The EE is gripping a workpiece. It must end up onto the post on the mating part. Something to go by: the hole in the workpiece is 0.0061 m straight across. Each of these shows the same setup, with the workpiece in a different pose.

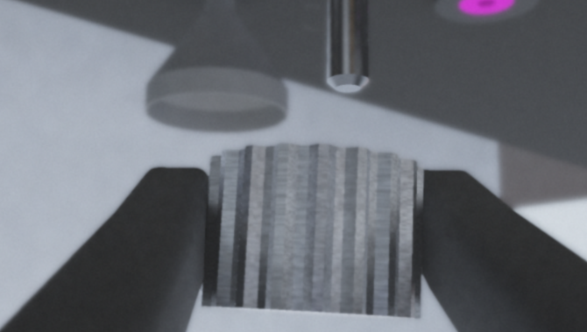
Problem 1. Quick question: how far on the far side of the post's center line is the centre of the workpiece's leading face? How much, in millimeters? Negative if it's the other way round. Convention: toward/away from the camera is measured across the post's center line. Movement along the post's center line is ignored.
2
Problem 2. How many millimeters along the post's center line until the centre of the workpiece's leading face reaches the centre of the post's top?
10 mm

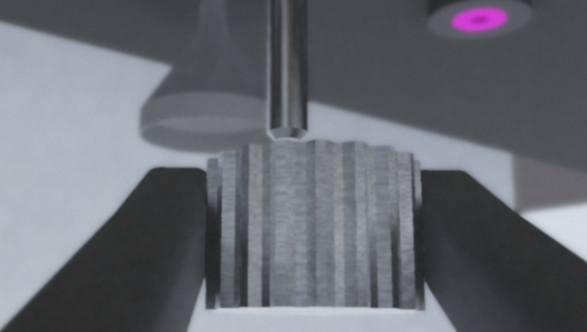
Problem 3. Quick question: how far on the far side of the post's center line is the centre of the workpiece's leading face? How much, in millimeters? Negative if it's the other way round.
-1
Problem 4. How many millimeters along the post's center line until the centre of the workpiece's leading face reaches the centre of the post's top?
4 mm

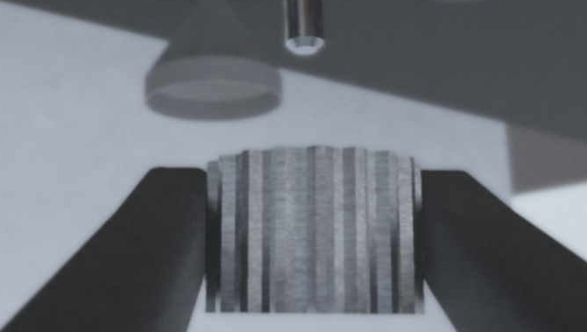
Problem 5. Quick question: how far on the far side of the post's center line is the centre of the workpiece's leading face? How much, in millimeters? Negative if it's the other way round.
-6
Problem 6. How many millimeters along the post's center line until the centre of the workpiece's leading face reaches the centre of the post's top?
19 mm

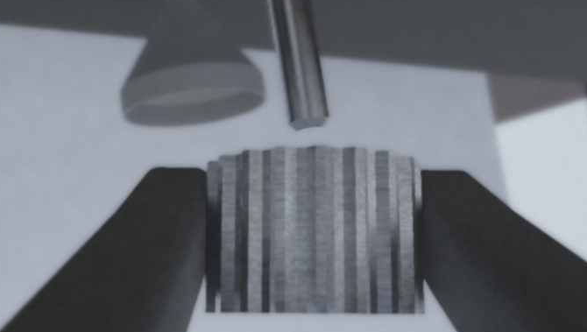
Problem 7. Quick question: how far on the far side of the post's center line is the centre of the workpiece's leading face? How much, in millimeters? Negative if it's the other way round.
3
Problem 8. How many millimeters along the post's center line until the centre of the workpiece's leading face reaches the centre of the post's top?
5 mm

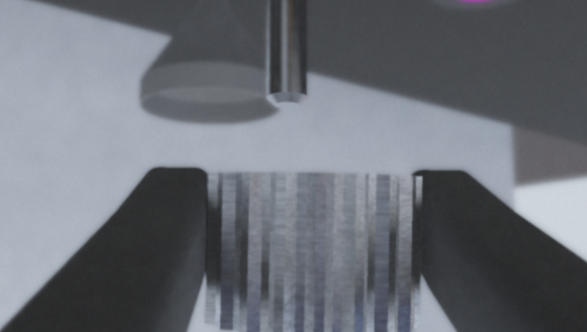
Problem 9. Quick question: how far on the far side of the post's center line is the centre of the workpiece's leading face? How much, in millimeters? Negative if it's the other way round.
-2
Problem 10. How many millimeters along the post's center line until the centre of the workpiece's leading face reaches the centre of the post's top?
10 mm

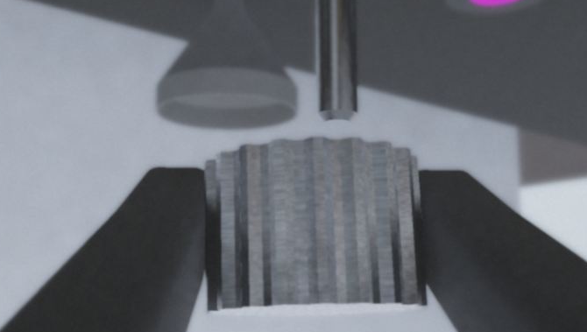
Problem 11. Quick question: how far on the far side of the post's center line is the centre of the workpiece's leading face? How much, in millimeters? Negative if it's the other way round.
0
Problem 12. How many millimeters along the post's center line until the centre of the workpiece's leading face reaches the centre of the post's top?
6 mm

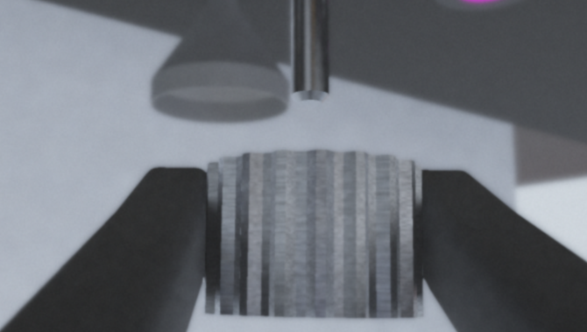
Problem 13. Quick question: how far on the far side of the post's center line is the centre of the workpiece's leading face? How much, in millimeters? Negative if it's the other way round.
-8
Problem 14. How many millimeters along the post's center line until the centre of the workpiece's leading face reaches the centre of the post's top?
11 mm
